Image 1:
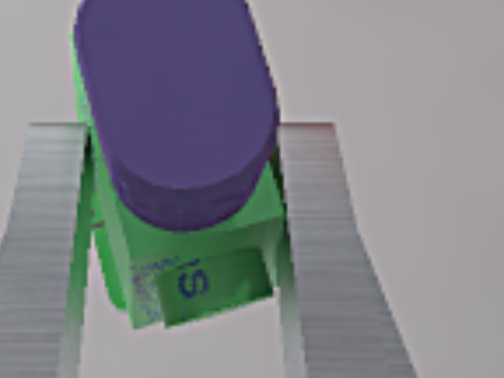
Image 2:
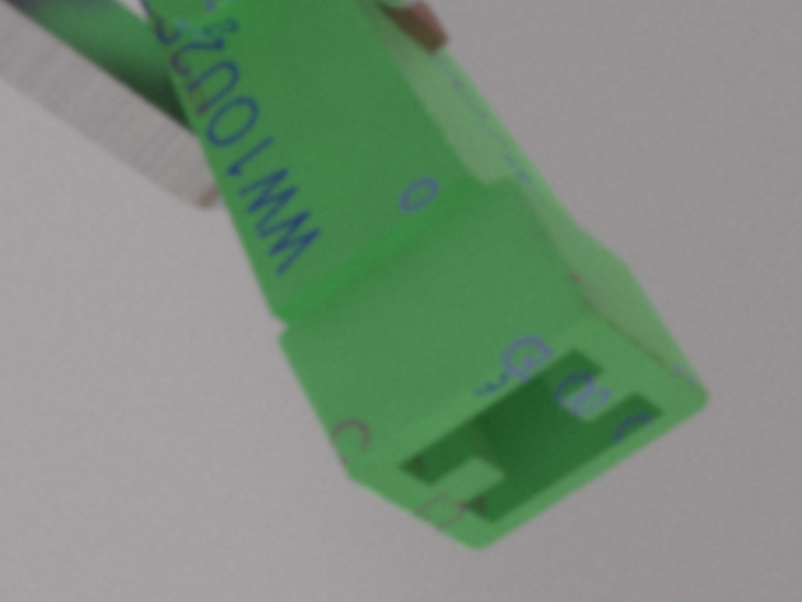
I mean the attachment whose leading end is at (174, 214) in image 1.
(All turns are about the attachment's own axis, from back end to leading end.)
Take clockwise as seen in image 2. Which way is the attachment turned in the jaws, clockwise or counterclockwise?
clockwise
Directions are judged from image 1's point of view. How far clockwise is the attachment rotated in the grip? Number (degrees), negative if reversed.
-16
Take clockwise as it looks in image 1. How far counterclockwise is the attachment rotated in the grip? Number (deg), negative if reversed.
+16
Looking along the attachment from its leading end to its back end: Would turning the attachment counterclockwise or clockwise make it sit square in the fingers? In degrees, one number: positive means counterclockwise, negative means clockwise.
+16
